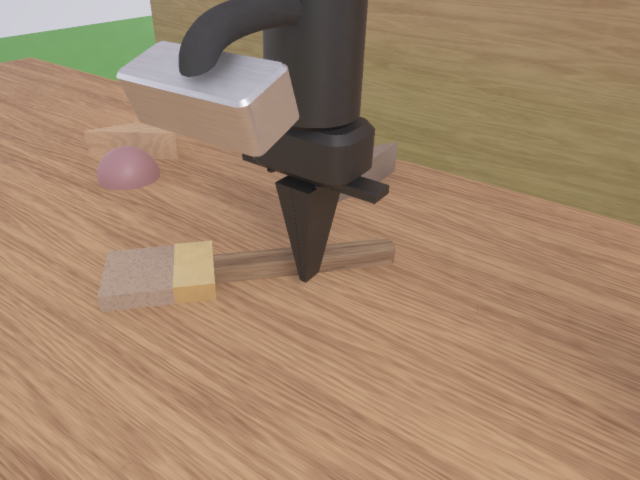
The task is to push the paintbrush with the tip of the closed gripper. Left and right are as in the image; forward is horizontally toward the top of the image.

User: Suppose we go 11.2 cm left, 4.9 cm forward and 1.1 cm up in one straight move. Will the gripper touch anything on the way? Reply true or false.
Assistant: true
